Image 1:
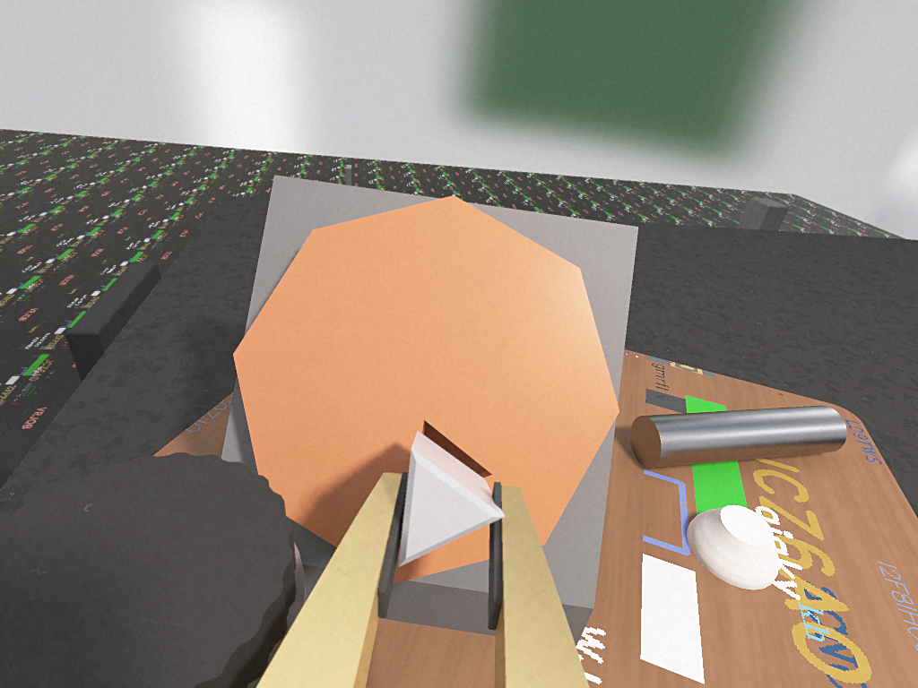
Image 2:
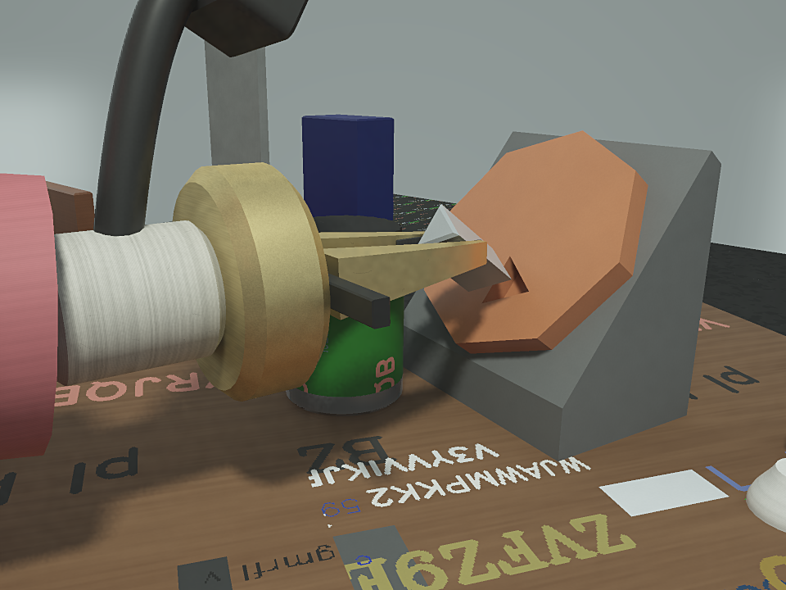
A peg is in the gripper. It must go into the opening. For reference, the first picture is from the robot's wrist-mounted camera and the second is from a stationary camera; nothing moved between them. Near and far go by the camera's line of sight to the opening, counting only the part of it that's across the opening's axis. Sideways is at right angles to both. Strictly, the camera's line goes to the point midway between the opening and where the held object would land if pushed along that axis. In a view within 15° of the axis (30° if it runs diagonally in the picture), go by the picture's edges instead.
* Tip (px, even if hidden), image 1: [436, 473]
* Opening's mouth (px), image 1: [442, 467]
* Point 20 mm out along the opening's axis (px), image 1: [439, 480]
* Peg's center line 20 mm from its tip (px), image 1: [437, 490]
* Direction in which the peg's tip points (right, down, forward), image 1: [-0.05, 0.08, 1.00]
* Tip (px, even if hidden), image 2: [492, 274]
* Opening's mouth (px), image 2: [506, 283]
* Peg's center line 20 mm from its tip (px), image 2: [464, 251]
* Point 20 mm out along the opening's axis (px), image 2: [478, 260]
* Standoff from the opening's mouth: 9 mm
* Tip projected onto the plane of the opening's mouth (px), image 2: [504, 284]
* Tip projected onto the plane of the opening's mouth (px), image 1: [438, 468]
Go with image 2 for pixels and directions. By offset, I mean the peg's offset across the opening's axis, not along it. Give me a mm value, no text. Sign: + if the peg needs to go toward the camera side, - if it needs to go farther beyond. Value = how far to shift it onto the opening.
1
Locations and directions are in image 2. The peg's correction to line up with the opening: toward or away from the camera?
Toward
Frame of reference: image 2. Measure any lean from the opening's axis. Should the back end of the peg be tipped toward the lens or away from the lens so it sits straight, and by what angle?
Away from the lens, 3°
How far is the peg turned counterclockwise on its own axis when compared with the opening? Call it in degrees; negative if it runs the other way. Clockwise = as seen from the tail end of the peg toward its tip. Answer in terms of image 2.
3
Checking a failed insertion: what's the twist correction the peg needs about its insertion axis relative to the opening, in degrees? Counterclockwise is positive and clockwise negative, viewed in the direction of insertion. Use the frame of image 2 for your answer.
-3°
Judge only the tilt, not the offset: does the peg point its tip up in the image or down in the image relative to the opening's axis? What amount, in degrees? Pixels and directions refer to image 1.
Up, 1°
